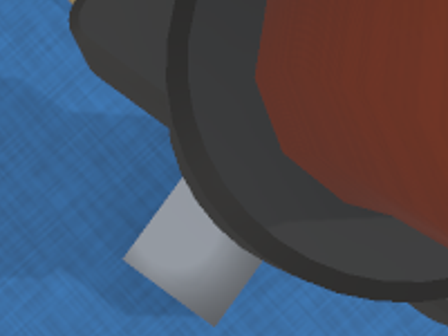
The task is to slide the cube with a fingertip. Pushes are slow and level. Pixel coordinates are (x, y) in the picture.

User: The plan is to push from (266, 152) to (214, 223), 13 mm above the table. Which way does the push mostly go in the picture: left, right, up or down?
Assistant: down

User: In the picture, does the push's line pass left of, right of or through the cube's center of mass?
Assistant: Through it

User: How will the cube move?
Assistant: It slides along with almost no turn.
